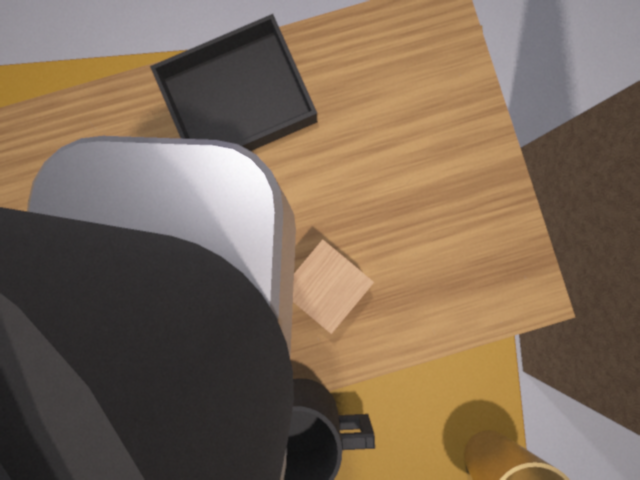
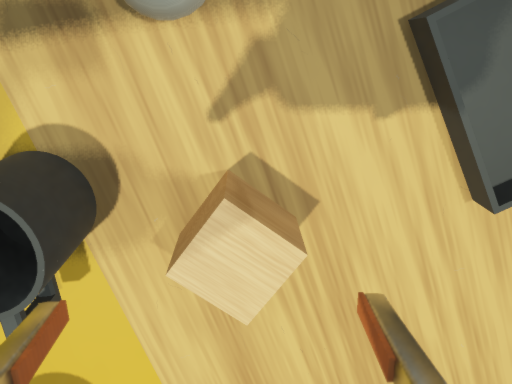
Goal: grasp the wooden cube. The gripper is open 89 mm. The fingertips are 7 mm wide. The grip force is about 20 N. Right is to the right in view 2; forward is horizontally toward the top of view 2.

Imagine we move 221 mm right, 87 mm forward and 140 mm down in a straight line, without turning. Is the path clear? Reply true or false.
true
